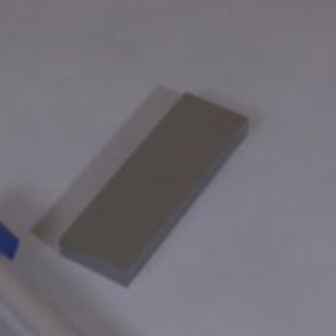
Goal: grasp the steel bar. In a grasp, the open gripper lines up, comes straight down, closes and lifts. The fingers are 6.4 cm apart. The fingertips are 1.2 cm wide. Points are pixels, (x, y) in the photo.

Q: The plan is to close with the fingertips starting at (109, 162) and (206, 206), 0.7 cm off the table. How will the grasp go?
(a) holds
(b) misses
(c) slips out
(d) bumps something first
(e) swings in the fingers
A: a
